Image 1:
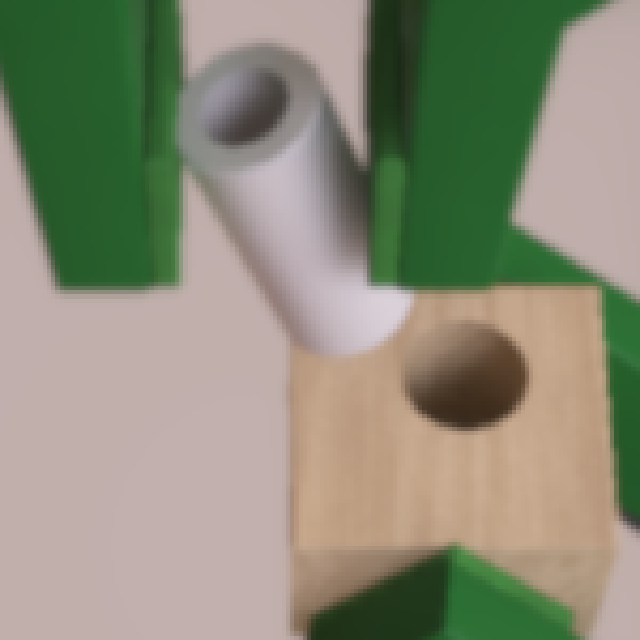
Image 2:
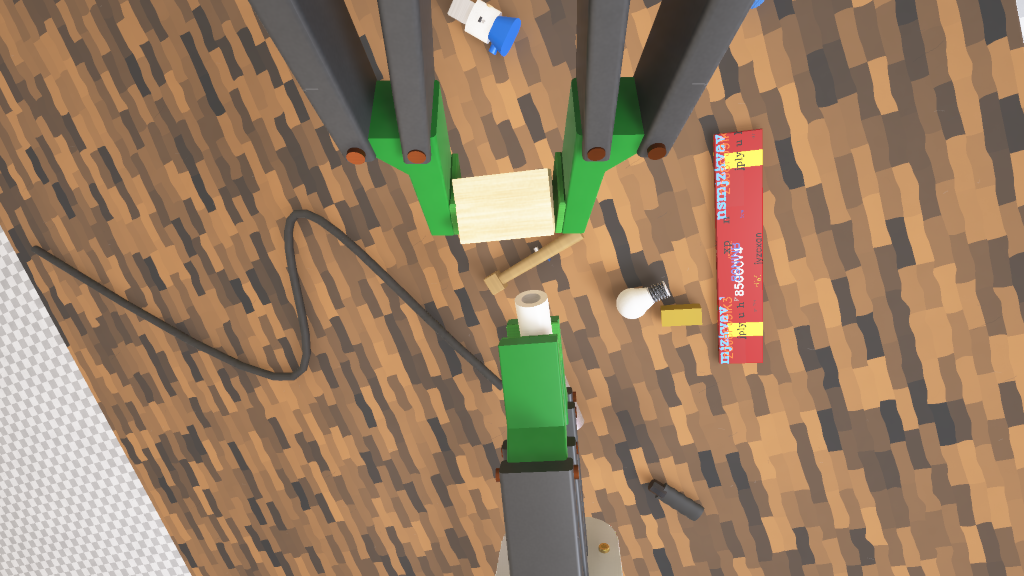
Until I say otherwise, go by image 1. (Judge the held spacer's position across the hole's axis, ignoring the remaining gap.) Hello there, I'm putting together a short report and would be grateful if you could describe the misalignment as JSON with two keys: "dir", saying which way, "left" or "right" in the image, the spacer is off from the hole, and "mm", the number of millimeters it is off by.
{"dir": "left", "mm": 11.0}
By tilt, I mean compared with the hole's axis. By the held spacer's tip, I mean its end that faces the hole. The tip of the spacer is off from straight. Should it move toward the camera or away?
toward
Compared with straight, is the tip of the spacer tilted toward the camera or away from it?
The tip is tilted 2.6° away from the camera.
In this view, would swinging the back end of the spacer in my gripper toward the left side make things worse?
Yes
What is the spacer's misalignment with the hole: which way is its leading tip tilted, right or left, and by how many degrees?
Right, 17.5 degrees
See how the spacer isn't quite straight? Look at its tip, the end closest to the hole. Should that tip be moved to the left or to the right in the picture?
Left
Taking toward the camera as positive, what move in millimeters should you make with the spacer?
-8.3 mm
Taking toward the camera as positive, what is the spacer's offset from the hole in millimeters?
8.3 mm
